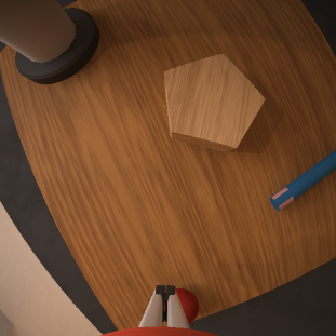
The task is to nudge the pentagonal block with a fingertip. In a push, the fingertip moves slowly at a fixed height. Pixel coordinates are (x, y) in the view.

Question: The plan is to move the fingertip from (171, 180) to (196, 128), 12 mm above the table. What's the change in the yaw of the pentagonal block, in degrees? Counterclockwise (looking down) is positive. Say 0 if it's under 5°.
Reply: 0
